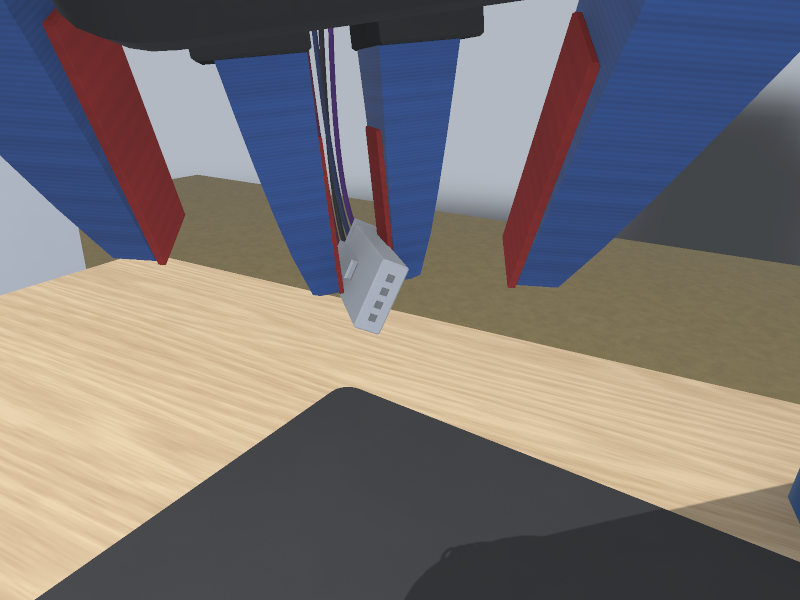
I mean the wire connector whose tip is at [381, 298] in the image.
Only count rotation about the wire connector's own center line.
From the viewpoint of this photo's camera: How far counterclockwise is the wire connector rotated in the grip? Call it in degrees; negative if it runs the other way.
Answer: -30
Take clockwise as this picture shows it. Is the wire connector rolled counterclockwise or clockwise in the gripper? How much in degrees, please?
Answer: 30° clockwise
